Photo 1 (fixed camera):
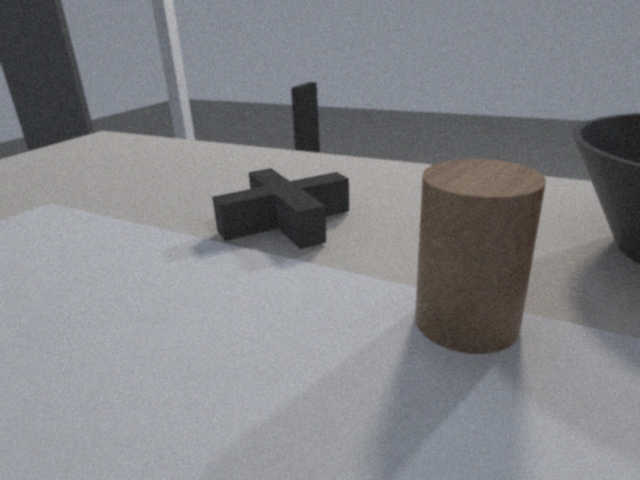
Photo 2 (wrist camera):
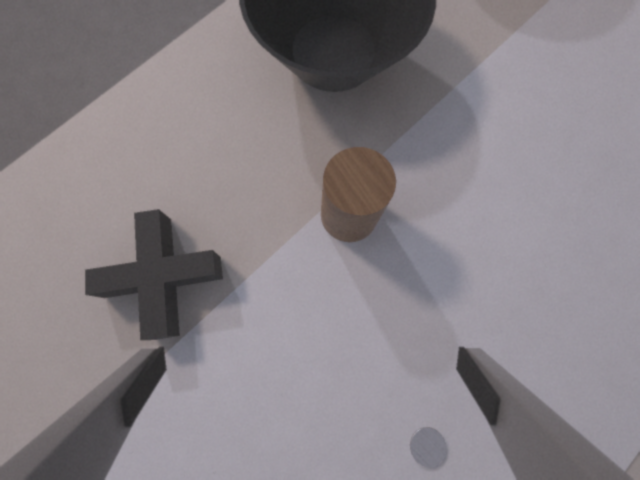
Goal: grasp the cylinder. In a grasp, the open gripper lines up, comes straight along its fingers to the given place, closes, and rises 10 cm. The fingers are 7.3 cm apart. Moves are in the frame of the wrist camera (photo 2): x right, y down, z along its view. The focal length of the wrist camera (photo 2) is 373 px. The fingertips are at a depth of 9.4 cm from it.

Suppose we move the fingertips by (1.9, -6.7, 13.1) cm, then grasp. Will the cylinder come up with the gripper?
Yes.
